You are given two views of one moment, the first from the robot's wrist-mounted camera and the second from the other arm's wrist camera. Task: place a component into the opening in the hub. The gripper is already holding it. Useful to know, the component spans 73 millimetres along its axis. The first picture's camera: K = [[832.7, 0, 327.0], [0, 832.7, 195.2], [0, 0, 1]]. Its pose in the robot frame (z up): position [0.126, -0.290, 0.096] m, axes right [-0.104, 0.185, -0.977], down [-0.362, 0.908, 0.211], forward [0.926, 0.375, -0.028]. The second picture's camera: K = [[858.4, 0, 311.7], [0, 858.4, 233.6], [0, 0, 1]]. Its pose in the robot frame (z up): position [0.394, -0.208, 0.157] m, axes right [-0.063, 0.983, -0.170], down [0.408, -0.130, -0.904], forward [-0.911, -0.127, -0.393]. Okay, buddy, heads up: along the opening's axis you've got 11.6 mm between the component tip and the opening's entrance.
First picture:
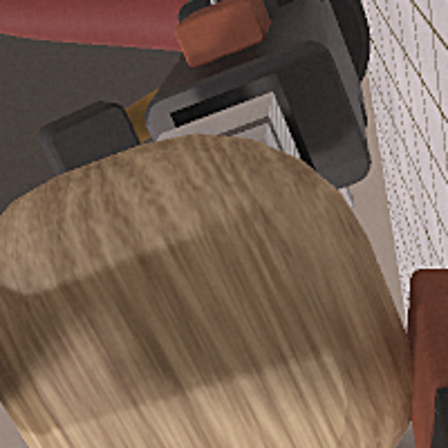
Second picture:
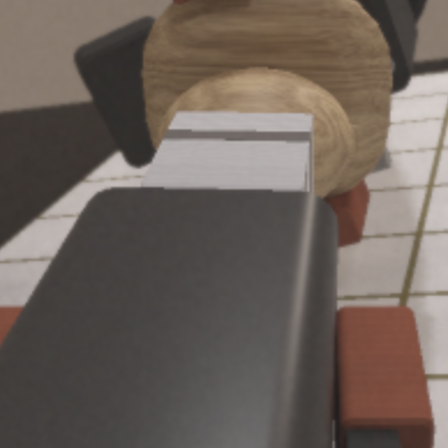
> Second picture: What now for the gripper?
It's lined up and straight, so slide it straight in.

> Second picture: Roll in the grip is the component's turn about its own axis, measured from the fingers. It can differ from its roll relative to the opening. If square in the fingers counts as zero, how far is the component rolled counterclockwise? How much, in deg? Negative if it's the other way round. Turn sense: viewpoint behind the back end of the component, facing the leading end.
21
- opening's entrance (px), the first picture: [244, 144]
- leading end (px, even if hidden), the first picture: [240, 164]
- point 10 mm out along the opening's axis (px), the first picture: [240, 160]
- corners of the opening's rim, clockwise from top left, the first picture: [169, 113], [275, 72], [317, 174], [215, 211]
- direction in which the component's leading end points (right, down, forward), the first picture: [-0.02, -0.38, 0.93]
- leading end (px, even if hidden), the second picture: [224, 258]
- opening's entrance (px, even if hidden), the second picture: [211, 302]
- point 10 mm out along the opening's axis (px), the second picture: [222, 263]
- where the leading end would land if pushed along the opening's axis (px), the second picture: [213, 302]
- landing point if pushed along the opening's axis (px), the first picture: [244, 145]
